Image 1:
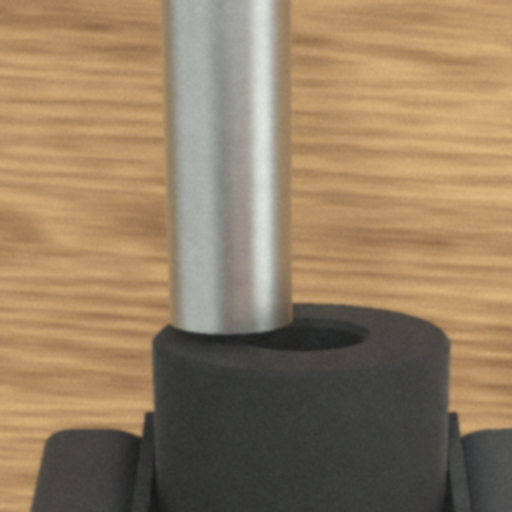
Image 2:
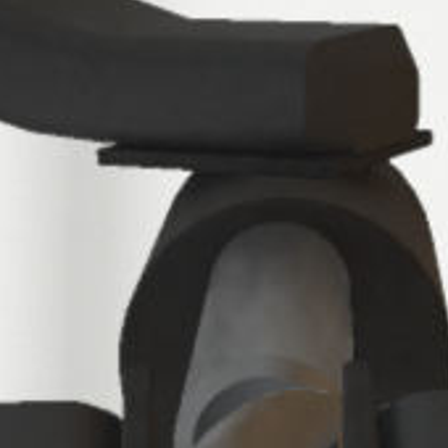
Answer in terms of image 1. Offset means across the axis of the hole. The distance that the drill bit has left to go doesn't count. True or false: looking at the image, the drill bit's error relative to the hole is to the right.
False
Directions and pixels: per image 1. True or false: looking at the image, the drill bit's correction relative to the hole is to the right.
True
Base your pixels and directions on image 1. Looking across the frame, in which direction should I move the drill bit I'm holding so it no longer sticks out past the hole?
To the right.
